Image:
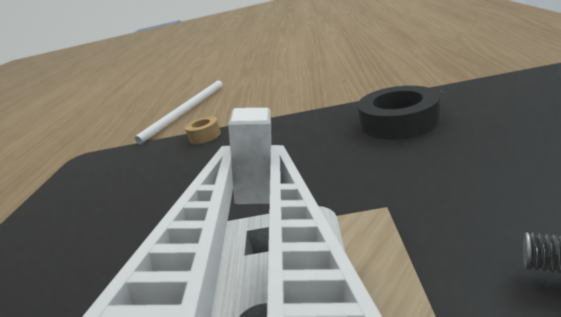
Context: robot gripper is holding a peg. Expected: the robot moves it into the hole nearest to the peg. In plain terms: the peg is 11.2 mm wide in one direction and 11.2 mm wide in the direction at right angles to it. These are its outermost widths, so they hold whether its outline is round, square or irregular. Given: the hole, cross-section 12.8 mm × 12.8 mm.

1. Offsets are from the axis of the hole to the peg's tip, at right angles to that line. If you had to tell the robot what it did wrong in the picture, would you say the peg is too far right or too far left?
I'd say it's too far right.
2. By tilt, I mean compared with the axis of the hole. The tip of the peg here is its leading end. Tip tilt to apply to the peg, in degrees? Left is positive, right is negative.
-11.3°
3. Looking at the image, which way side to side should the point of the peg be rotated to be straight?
Right
